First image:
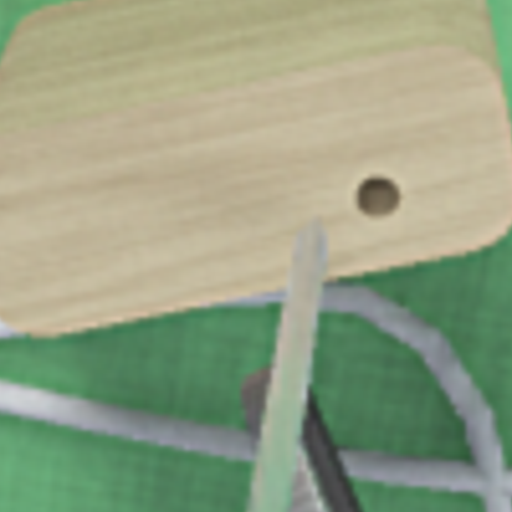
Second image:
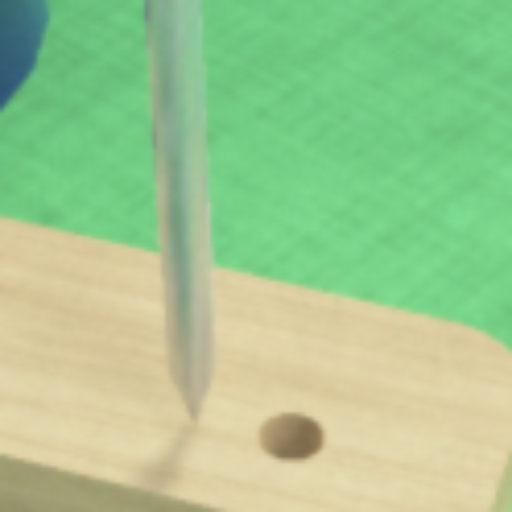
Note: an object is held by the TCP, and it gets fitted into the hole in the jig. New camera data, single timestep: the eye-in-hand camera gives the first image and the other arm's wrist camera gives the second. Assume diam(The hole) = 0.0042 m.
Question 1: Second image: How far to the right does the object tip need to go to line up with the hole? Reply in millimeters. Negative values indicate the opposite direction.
6.0
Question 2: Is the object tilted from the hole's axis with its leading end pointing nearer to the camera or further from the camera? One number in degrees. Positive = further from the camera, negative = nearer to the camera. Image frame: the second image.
-2
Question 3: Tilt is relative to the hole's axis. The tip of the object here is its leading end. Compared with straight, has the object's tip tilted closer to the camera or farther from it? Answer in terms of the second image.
Closer to the camera.
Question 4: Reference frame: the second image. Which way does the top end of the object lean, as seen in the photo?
Left
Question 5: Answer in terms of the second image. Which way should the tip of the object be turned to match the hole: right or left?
Left
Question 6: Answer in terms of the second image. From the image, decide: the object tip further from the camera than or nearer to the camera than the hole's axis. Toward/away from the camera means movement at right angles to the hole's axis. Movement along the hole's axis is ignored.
further
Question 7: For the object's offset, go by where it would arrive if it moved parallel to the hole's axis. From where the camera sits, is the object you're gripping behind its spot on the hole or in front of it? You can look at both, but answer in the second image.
Behind
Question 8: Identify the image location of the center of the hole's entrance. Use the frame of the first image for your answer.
[377, 197]
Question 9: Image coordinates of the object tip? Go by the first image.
[315, 218]
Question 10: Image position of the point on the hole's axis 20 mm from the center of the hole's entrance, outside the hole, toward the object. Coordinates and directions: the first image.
[380, 303]
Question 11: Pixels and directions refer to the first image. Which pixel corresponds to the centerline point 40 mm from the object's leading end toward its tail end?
[276, 460]
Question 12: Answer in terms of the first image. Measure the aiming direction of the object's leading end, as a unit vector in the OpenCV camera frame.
[0.08, -0.37, 0.93]
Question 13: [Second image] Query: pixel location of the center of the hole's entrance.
[291, 436]
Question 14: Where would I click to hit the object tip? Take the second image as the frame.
[195, 420]
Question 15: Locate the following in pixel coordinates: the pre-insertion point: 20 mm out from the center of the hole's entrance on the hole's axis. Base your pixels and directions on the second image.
[303, 182]
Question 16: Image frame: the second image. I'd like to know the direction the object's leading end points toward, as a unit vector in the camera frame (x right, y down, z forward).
[0.02, 0.75, 0.66]
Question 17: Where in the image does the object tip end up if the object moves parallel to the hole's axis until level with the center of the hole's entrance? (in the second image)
[195, 421]
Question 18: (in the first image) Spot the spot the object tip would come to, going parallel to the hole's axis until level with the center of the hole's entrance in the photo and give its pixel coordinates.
[315, 217]
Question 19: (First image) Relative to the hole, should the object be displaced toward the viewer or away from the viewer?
Toward the viewer
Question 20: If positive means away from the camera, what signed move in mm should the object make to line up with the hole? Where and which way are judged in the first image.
-2.1 mm
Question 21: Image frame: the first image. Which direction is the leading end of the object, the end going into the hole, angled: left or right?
right
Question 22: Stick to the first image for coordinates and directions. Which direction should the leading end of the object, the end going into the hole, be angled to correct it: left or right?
left
